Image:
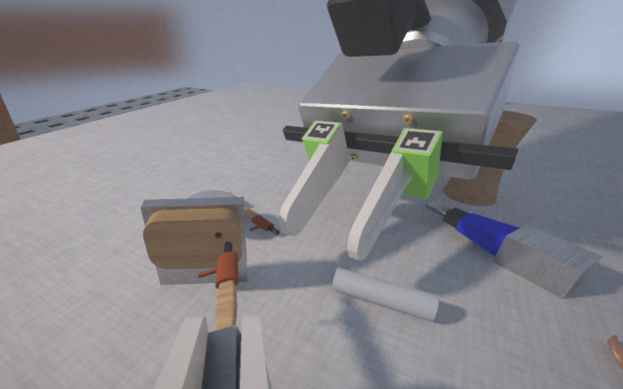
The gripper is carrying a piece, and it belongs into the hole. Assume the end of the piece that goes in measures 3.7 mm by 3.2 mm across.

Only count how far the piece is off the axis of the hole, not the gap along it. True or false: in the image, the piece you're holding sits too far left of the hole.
False
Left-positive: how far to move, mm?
5 mm
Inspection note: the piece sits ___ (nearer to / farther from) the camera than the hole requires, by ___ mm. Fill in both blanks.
Nearer to, 2 mm
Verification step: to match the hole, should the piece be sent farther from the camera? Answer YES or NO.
YES
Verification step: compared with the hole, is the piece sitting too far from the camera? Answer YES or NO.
NO
